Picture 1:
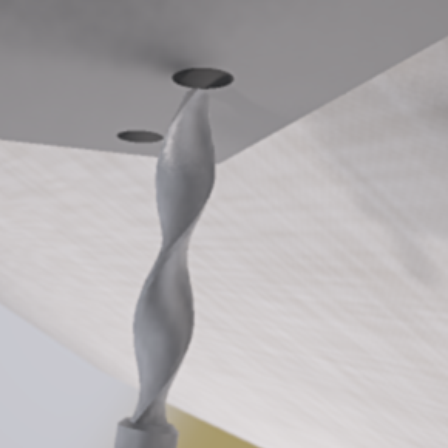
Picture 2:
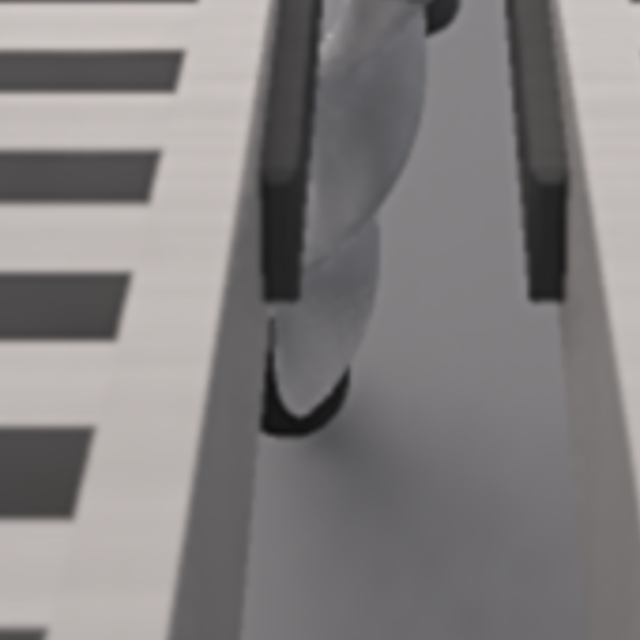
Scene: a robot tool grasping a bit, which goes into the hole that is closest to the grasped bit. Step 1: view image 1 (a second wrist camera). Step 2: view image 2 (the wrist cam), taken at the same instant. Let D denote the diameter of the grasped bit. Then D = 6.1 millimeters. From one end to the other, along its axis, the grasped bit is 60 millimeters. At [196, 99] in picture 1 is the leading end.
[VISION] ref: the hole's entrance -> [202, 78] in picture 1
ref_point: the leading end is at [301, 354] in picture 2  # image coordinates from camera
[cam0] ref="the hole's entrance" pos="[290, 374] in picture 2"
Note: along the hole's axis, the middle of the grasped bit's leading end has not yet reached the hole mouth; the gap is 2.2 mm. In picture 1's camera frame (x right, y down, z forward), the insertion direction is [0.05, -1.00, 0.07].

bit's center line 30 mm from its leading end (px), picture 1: [153, 391]
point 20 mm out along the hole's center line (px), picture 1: [194, 272]
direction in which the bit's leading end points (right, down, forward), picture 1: [0.15, -0.99, 0.08]
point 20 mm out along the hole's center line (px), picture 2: [294, 147]
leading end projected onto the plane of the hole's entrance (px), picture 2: [300, 376]
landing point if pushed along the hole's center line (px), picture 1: [197, 78]
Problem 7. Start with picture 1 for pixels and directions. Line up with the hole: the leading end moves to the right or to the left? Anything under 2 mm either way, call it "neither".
neither
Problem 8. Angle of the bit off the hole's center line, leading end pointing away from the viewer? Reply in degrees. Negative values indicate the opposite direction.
1
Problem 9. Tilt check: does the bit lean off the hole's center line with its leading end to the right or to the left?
right
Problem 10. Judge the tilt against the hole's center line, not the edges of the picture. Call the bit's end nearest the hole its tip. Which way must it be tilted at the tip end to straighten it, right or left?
left
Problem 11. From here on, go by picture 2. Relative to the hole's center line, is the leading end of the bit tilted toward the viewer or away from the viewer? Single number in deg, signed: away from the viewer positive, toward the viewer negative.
1
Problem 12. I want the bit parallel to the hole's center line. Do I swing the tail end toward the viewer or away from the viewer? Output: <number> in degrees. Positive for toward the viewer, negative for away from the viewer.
-1
